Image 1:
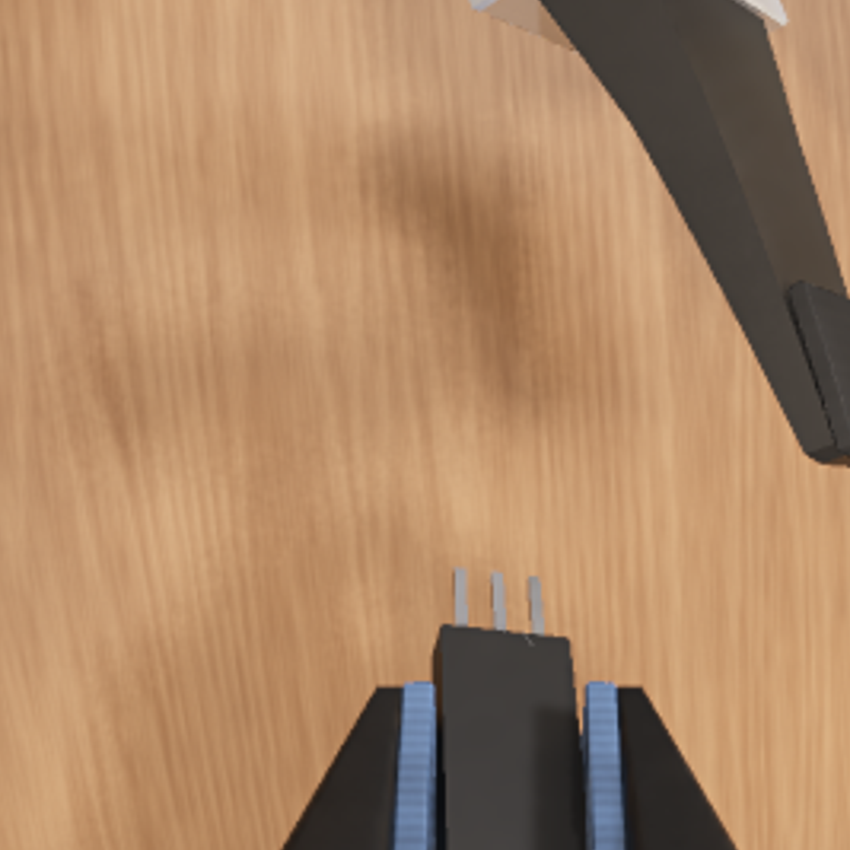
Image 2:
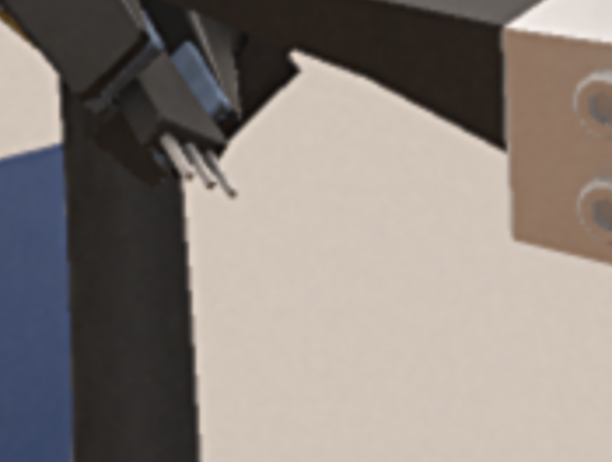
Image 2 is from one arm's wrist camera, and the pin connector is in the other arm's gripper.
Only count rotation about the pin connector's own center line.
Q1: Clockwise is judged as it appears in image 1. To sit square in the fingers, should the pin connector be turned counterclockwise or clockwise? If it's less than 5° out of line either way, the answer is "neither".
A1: counterclockwise
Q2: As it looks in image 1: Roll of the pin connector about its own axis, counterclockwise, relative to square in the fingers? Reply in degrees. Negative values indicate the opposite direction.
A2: -13
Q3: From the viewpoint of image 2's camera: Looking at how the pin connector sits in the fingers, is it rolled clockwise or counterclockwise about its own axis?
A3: counterclockwise
